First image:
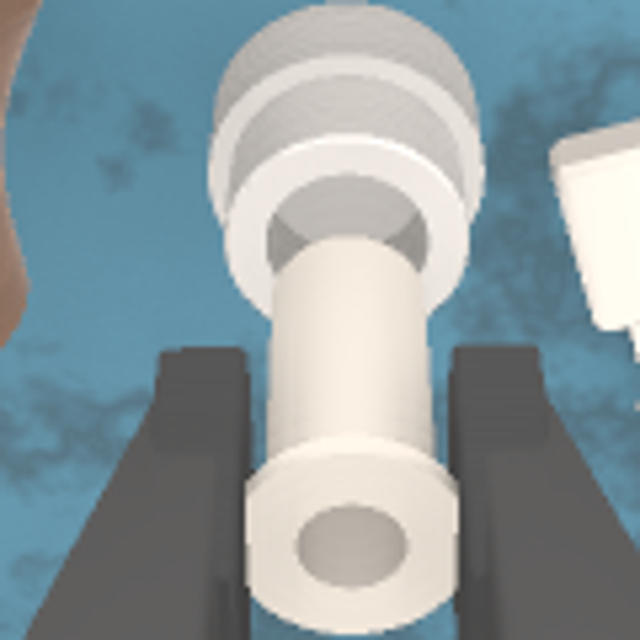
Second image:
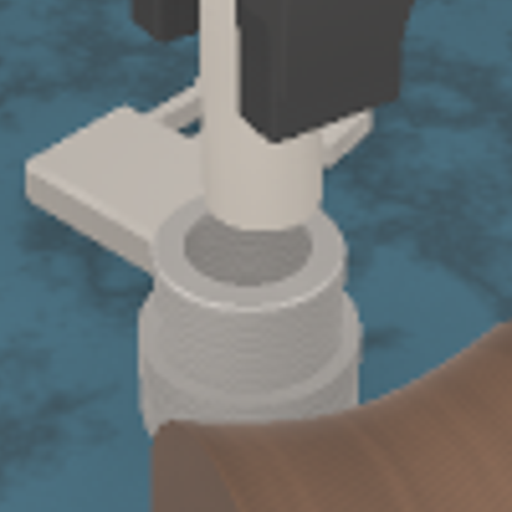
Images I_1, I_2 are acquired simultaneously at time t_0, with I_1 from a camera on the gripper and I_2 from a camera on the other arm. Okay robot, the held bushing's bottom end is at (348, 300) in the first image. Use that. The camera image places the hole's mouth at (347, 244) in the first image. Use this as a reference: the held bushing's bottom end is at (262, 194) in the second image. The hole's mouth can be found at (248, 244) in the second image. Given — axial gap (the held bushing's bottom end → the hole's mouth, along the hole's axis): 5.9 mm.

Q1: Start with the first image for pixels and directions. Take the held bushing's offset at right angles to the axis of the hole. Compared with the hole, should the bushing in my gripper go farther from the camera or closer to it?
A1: It should go closer to the camera.
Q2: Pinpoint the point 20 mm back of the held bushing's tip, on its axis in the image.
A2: (350, 445)
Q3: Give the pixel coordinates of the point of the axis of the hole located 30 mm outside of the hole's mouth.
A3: (350, 458)
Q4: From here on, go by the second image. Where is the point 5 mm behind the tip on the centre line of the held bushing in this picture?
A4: (262, 157)
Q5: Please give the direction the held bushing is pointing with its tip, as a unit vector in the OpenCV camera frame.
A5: [0.02, 0.90, 0.43]
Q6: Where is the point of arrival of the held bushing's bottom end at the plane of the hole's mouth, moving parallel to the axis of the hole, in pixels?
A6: (262, 238)
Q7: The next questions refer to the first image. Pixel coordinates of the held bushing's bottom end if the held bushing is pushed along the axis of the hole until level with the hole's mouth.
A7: (347, 263)
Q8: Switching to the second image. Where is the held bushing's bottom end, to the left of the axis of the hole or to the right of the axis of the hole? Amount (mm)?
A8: 1.6 mm right
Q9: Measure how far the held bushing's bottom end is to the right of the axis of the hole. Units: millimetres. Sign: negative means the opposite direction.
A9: 1.6
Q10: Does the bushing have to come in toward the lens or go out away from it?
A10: in
